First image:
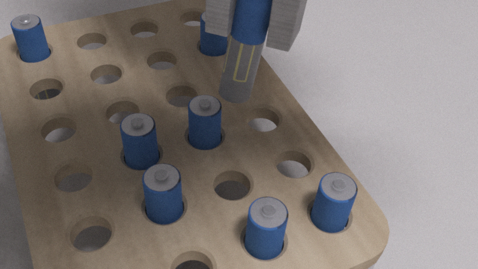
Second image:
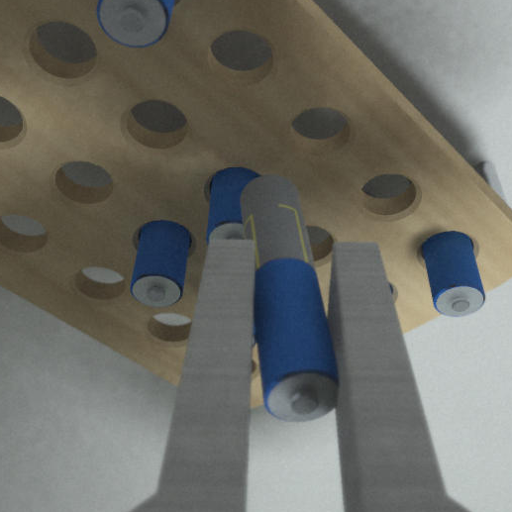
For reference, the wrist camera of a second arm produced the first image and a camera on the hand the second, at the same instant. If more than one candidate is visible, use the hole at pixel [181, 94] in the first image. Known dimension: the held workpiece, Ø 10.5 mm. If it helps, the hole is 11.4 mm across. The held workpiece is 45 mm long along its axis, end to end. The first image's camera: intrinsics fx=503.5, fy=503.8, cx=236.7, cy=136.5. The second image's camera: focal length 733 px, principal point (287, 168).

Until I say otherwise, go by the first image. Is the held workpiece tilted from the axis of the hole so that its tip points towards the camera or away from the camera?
Towards

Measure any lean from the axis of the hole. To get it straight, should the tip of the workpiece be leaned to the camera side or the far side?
Lean it 3° to the far side.

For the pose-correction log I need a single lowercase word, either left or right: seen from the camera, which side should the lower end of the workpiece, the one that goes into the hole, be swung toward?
right

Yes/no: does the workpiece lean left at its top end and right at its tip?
no

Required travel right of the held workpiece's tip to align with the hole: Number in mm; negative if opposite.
-17.7

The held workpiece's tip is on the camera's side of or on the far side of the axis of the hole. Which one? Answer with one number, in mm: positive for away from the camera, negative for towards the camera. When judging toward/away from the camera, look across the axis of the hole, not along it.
-12.9
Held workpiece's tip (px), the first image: (234, 93)
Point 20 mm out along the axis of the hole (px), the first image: (179, 48)
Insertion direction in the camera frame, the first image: [-0.05, 0.68, 0.73]
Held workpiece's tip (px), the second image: (269, 197)
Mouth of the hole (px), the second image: (156, 128)
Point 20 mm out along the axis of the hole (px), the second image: (140, 202)
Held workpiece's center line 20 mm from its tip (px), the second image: (282, 273)
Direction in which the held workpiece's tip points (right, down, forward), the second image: [-0.12, -0.56, 0.82]
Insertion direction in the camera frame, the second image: [-0.01, -0.65, 0.76]
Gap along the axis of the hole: 12.1 mm
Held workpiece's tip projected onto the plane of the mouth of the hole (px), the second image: (269, 154)
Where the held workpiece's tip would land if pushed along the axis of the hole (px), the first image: (232, 120)

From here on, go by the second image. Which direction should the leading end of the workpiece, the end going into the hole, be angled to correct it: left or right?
right

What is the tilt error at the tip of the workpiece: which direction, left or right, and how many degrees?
Left, 6°
